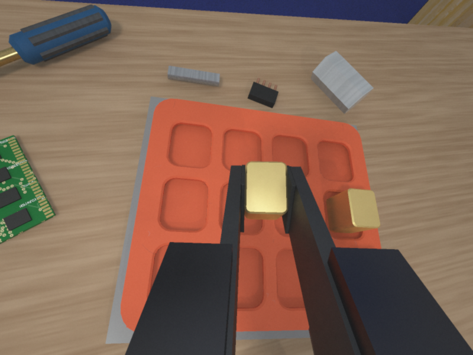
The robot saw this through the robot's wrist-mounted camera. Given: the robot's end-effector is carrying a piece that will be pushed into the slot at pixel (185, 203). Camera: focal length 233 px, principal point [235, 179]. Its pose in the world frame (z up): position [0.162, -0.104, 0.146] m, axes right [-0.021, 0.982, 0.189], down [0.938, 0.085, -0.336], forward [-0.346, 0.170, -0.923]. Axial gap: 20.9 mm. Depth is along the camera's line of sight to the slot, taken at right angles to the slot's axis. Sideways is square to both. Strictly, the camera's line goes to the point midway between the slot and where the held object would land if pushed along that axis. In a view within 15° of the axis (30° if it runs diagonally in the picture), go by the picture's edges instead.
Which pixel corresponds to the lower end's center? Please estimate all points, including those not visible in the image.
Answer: [261, 197]

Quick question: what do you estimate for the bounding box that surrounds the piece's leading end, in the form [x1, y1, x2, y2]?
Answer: [245, 177, 278, 218]

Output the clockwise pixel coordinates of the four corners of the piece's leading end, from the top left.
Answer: [246, 177], [277, 178], [278, 218], [245, 217]

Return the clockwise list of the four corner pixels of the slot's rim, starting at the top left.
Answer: [165, 176], [209, 180], [205, 231], [158, 228]

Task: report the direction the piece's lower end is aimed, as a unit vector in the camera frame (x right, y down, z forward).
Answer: [0.04, 0.26, 0.96]

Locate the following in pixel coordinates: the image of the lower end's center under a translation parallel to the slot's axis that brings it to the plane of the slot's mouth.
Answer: [251, 207]

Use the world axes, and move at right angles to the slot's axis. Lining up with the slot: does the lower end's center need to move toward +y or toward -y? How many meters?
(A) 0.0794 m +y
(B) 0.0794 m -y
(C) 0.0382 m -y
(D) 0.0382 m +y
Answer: C

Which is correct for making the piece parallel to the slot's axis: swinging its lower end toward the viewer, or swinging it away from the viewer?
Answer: Toward

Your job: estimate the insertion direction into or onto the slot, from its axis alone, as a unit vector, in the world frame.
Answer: [0.00, 0.00, -1.00]

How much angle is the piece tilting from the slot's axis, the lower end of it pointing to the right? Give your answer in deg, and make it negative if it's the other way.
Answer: +9

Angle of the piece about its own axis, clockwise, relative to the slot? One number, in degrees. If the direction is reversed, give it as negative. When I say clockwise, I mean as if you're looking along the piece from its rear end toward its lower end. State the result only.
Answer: 0

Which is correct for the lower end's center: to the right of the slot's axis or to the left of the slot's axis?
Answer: Right

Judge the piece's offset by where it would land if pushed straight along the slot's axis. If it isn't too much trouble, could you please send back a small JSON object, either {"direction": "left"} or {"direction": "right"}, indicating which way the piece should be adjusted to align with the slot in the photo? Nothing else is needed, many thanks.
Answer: {"direction": "left"}

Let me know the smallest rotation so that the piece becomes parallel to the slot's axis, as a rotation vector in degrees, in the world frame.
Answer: [-13, -5, 0]

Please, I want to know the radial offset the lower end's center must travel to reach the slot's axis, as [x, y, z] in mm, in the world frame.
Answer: [0.3, -38.2, 0.0]
